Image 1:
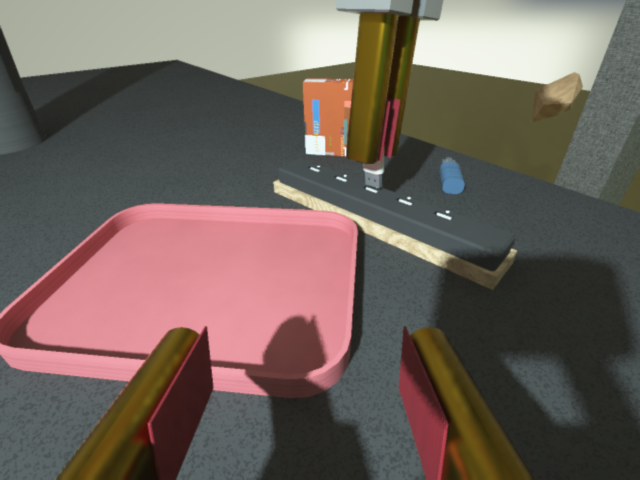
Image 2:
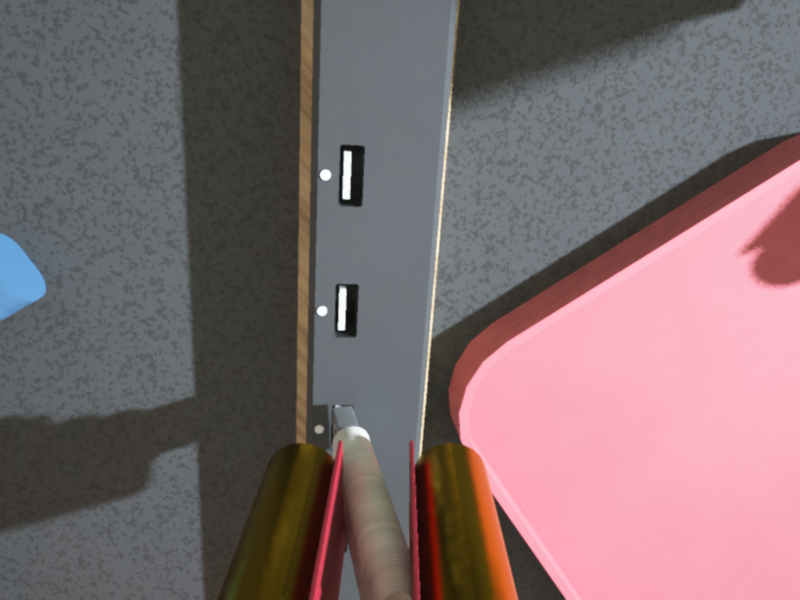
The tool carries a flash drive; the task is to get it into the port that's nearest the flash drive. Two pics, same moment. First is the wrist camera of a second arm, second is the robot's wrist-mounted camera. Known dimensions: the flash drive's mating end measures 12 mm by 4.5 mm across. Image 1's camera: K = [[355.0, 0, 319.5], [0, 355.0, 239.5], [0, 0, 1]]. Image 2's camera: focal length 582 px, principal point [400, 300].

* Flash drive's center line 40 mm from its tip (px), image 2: [377, 552]
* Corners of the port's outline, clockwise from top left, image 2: [331, 404], [353, 404], [351, 451], [330, 452]
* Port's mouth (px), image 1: [371, 189]
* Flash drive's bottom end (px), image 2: [342, 429]
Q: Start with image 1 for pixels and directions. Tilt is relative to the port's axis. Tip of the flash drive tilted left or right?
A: Right
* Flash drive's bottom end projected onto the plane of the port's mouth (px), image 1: [373, 189]
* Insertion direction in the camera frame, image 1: [0.02, 0.82, 0.57]
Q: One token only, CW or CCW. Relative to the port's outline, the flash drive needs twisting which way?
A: CW
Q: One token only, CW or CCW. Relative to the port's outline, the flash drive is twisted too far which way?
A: CCW
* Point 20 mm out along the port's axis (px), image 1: [372, 164]
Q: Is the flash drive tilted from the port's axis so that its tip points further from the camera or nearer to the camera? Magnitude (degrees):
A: Further, 6°
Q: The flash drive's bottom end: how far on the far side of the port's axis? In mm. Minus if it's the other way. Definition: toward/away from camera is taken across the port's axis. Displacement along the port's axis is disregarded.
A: -1.2
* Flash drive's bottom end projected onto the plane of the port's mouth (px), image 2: [342, 421]
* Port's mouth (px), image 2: [341, 428]
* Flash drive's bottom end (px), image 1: [373, 185]
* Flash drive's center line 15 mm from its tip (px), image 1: [373, 167]
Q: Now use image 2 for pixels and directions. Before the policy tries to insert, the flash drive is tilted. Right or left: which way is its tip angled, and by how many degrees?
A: Left, 7 degrees
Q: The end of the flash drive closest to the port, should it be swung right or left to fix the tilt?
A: It should be swung right.
